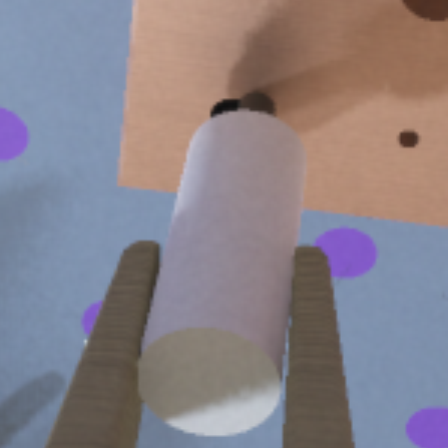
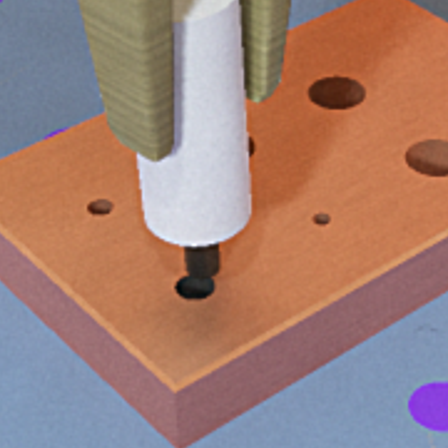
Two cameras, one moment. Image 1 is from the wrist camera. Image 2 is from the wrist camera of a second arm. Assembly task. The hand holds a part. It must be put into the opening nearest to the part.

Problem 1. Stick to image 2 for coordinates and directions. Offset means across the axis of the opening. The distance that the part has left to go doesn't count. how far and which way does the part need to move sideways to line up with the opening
1.0 mm left

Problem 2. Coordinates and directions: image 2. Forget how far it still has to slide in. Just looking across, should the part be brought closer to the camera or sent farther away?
closer

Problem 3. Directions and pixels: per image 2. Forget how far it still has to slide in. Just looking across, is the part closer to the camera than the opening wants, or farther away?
farther away

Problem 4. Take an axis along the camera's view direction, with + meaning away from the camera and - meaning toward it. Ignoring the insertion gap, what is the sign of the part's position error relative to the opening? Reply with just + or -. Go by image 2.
+
